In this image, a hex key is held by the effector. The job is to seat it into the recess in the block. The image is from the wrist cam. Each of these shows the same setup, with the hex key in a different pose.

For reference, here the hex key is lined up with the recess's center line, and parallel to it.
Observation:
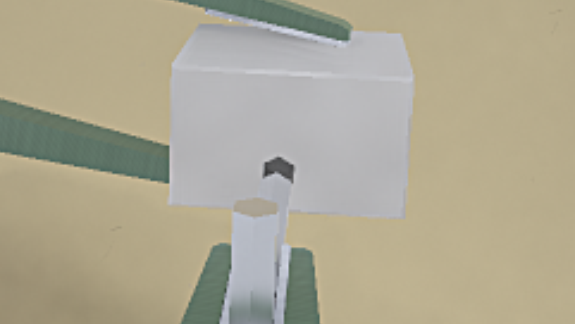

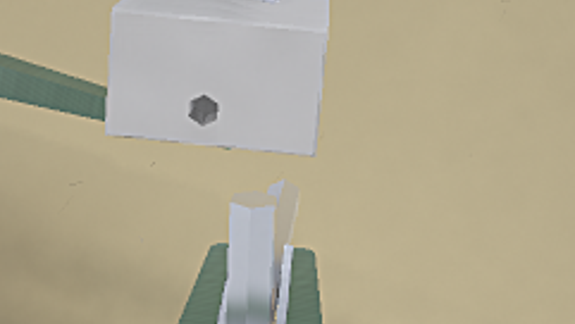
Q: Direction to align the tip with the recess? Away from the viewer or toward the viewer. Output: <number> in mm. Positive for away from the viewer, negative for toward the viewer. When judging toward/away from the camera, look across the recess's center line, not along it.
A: -1
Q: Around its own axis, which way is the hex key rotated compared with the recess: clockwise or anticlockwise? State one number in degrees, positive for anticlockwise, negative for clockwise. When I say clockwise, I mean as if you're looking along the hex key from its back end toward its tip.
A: 3
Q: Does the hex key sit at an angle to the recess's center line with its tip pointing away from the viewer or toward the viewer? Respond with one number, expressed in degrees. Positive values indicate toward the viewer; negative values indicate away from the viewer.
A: -2
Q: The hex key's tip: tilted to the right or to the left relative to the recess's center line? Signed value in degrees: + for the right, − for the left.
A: 3
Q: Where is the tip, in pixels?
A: (284, 195)
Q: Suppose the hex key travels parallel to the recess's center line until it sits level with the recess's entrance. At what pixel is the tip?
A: (291, 143)
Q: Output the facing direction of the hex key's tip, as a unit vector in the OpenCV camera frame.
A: [0.09, -0.13, 0.99]
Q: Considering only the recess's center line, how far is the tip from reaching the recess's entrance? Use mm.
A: 25 mm

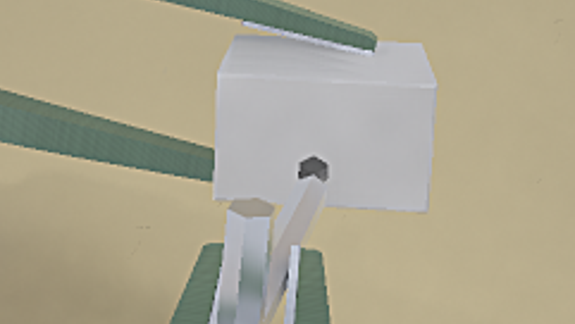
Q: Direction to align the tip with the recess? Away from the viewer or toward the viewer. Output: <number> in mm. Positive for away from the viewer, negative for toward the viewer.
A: 5
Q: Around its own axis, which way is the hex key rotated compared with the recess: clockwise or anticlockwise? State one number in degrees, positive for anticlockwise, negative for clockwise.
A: -4
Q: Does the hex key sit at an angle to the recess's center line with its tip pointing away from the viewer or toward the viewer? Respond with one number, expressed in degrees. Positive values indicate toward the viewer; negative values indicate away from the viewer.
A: 1
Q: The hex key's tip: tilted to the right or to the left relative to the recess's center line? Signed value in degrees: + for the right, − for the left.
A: 9
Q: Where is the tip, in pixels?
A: (312, 190)
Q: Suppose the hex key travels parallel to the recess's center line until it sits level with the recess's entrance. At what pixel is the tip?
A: (315, 144)
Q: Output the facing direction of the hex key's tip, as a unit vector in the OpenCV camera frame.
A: [0.22, -0.17, 0.96]
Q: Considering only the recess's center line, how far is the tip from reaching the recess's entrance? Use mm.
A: 23 mm
